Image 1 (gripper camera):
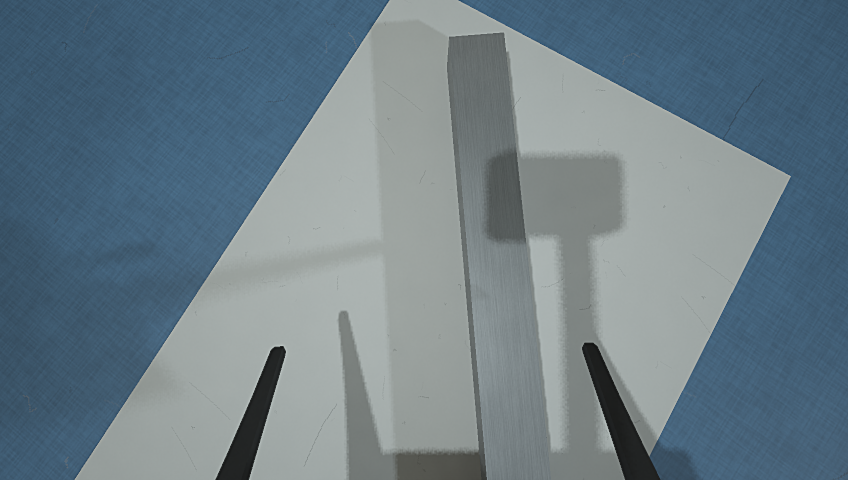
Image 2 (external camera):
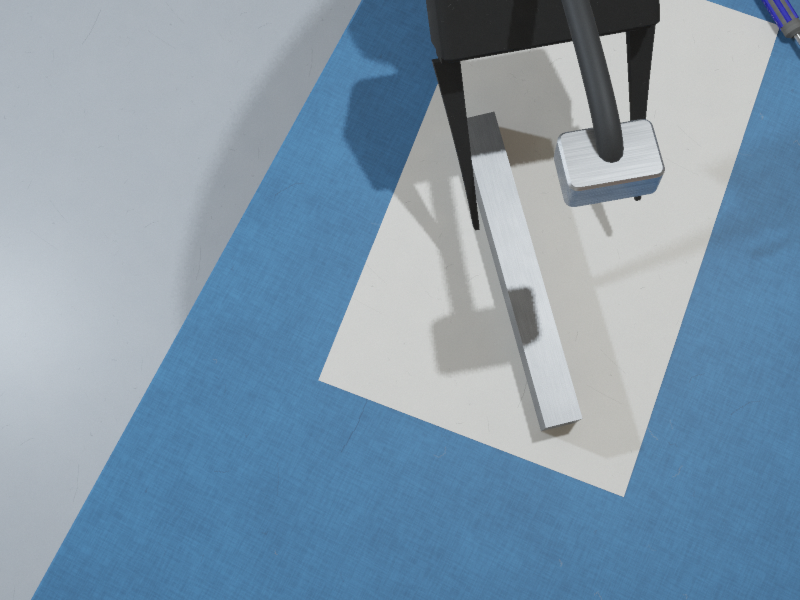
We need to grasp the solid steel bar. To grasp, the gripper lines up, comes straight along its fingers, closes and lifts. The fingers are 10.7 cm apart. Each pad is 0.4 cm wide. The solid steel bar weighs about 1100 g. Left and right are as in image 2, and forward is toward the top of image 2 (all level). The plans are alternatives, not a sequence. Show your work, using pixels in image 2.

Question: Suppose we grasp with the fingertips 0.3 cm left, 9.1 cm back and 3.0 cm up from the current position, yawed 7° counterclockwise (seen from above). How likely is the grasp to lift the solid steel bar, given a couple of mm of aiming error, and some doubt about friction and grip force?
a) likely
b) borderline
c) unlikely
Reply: Open fingertips: (482, 366) and (643, 314)
Their height above the table: 7.6 cm
Way in: clear.
Between the pads: nothing. They close 6.5 cm to the side of it.
Answer: c

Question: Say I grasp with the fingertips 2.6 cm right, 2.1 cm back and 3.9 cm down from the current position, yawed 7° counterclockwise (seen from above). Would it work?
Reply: Open fingertips: (515, 281) and (658, 236)
Their height above the table: 0.8 cm
Way in: a finger hits the solid steel bar at (503, 246).
Answer: No.

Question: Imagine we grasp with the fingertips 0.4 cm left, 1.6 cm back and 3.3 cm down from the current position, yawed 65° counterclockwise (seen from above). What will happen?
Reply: Open fingertips: (529, 323) and (561, 179)
Their height above the table: 1.4 cm
Way in: a finger hits the solid steel bar at (515, 316).
Answer: A finger hits the solid steel bar on the way in.
